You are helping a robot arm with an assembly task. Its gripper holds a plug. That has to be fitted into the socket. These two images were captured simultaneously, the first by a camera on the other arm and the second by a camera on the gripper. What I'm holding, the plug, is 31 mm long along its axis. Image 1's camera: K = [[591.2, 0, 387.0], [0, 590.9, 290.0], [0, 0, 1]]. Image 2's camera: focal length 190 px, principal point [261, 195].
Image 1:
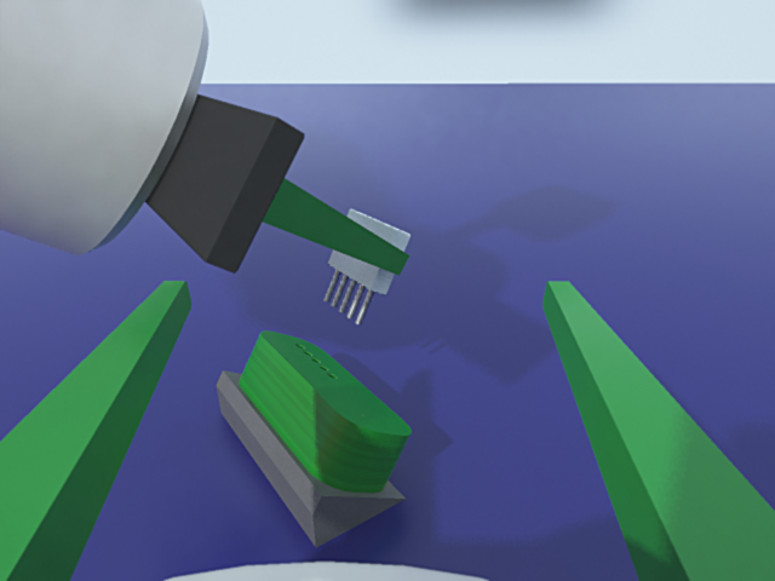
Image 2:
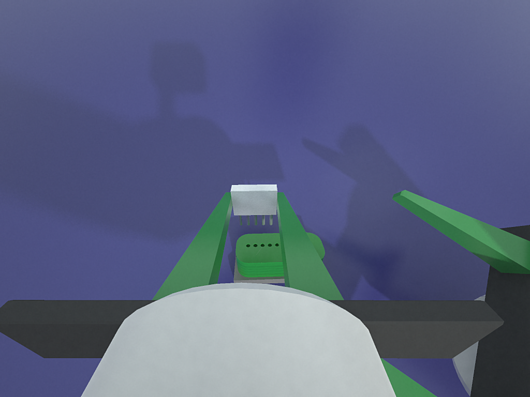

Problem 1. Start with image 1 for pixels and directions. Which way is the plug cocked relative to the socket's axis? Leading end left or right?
Right
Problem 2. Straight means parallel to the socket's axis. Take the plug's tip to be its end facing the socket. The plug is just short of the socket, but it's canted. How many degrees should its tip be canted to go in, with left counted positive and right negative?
+2°
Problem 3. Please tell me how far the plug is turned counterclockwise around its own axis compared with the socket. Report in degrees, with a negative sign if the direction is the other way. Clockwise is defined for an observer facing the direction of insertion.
-2
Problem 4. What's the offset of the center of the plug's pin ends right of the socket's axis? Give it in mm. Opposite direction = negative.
1.1
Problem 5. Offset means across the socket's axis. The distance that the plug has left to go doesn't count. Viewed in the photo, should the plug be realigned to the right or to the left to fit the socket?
Left
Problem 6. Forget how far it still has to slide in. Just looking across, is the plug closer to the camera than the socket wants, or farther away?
farther away
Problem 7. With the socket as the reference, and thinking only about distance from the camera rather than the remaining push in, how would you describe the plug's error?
Further from the camera than the target
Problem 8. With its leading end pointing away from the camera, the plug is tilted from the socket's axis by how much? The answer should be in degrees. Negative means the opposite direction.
0
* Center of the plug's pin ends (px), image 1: [341, 312]
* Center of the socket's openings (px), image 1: [315, 360]
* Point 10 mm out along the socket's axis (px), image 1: [329, 331]
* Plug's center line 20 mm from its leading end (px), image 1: [365, 253]
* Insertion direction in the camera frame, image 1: [-0.42, 0.90, 0.11]
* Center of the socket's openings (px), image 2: [262, 245]
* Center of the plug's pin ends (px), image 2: [255, 224]
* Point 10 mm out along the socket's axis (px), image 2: [262, 235]
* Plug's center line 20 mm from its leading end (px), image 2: [254, 201]
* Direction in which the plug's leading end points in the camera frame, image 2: [0.02, 0.78, 0.62]
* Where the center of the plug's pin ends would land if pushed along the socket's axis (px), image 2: [256, 239]
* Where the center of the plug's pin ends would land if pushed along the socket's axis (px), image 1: [320, 356]
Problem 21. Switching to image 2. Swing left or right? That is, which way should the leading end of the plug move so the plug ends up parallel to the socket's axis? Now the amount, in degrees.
1° left
